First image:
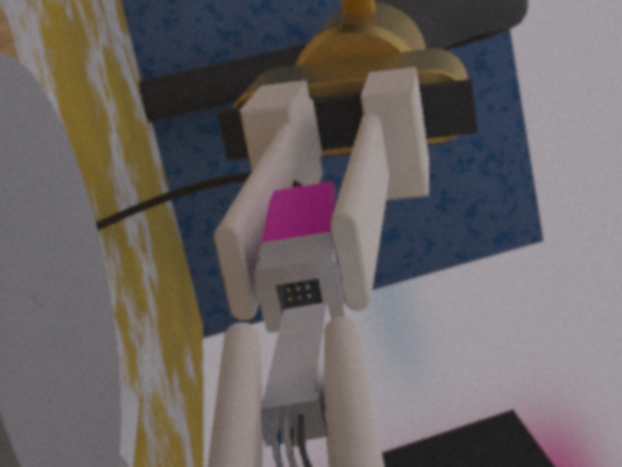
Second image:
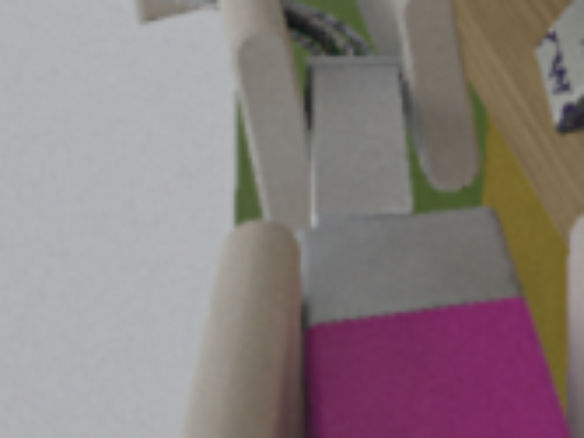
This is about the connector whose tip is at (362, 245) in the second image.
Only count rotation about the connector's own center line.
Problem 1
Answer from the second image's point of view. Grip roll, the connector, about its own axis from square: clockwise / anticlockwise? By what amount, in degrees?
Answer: 12 deg clockwise

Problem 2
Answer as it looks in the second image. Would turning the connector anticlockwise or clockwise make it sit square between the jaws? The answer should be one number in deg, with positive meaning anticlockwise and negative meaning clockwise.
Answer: 12
